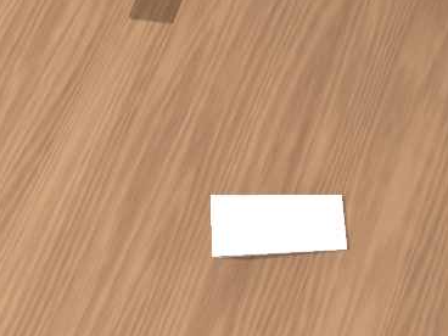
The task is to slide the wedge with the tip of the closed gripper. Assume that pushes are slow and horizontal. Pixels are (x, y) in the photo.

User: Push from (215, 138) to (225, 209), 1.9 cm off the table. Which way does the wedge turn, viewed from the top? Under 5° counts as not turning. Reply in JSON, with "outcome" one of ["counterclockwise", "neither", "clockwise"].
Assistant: {"outcome": "counterclockwise"}
